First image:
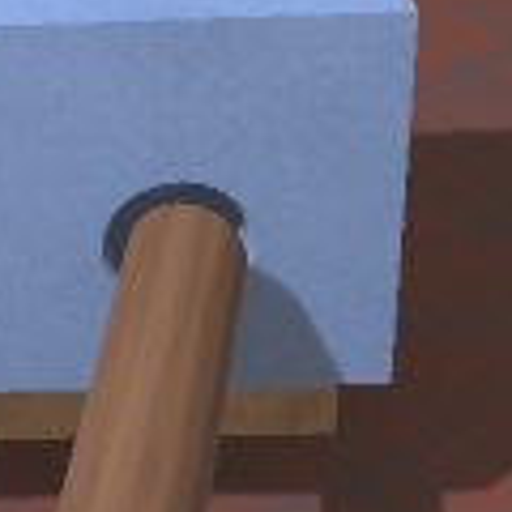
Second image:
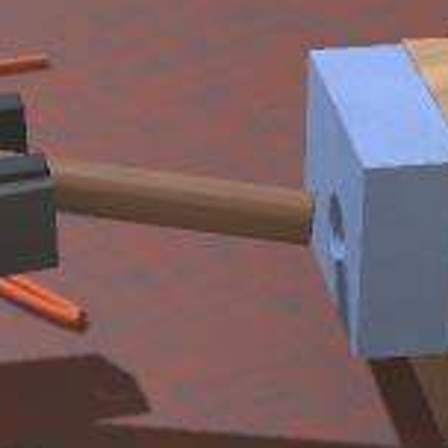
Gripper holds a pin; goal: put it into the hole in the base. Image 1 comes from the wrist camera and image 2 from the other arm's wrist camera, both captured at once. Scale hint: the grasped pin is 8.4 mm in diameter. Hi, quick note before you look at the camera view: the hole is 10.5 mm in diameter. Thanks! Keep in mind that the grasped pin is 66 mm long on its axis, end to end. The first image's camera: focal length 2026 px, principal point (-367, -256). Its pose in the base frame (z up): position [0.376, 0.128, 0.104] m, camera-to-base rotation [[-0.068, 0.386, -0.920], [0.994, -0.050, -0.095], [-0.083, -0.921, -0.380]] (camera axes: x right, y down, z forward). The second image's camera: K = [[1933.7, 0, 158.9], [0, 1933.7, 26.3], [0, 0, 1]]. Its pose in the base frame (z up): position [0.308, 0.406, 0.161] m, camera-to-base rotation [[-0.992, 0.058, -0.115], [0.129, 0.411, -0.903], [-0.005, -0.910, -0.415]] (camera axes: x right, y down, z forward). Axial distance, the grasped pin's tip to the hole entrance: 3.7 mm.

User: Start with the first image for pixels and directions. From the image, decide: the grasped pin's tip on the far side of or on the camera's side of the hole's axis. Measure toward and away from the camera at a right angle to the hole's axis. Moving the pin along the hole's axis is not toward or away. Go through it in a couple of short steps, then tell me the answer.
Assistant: The first image: tip at (187, 254), hole at (179, 246)
The second image: tip at (312, 219), hole at (336, 229)
Let g be the gap along the axis, d the offset away from the first image's camera, and s the offset to the right in the first image
s ≈ 0.4 mm
In the first image it looks 0.7 mm out along the axis: 0.61 g + 0.79 d = 0.7
In the second image it looks 3.5 mm out along the axis: 0.98 g + 0.06 d - 0.19 s = 3.5
Solving: g = 3.8 mm, d = -2.0 mm
Answer: Camera's side

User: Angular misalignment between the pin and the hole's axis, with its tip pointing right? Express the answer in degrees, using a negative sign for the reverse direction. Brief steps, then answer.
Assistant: Tip at (187, 254)
20 mm back along its center line: (150, 425)
If it were straight, that would be at (245, 449)
The difference has a component of 84.3 px left
At about 16.0 px/mm, that's 84.3 / 16.0 = 5.3 mm
Its rear end leans asin(5.3 / 20) = 15° that way, so its tip points right
Answer: 15

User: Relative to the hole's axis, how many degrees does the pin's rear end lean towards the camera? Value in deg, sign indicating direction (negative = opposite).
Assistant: 8
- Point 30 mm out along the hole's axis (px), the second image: (143, 243)
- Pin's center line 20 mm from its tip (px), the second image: (184, 202)
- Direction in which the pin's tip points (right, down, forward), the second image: [0.99, 0.12, -0.12]
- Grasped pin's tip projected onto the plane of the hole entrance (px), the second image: (336, 217)
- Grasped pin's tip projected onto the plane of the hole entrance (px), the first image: (178, 223)

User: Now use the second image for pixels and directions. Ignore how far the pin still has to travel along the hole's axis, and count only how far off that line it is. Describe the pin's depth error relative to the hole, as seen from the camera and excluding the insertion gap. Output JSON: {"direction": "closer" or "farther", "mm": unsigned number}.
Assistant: {"direction": "closer", "mm": 1.0}
